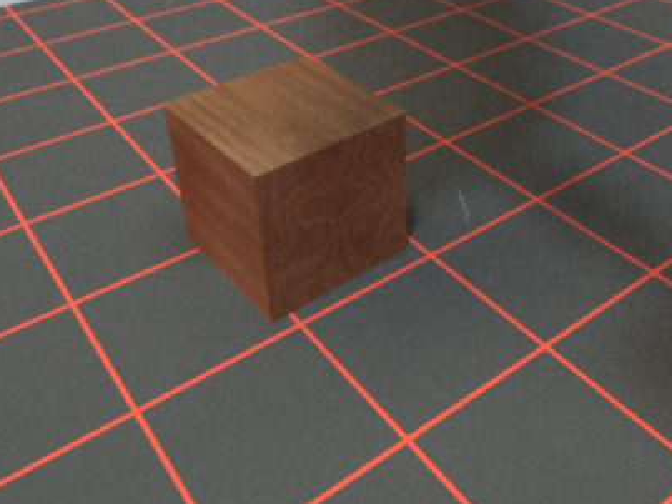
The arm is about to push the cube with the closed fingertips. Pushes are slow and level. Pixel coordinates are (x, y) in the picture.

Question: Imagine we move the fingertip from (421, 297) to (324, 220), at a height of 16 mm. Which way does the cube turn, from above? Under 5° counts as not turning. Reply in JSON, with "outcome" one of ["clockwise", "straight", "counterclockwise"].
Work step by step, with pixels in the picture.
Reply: In the picture, it goes mostly left.
The center of mass is at (289, 179). Projected to the push's height, it's at (290, 191).
The push's line passes through the center of mass.
Pushing left, through the center of mass, slides it with almost no turn.
Answer: {"outcome": "straight"}
